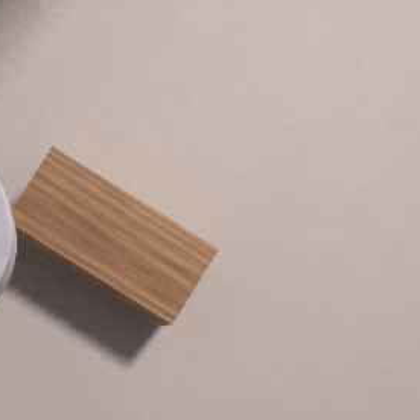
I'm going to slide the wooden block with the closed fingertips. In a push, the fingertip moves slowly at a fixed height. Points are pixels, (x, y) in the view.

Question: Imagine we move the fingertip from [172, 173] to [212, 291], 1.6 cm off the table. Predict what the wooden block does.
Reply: It slides, and turns clockwise by about 20° (seen from above).

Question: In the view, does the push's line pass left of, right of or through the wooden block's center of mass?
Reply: Right of it

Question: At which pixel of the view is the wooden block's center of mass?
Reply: [109, 239]

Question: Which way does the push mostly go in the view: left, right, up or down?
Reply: down
